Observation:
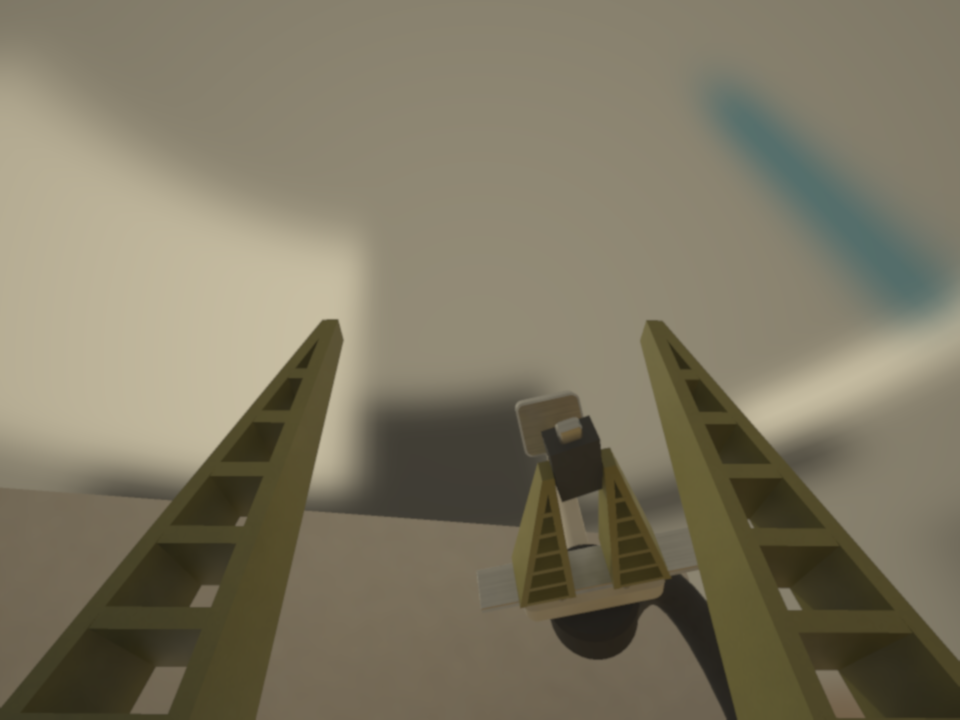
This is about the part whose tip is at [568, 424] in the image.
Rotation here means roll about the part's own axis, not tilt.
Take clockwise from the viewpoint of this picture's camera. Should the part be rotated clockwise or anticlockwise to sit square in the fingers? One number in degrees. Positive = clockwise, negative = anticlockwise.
6
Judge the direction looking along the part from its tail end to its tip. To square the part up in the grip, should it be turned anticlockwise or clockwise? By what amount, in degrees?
anticlockwise, 6 deg
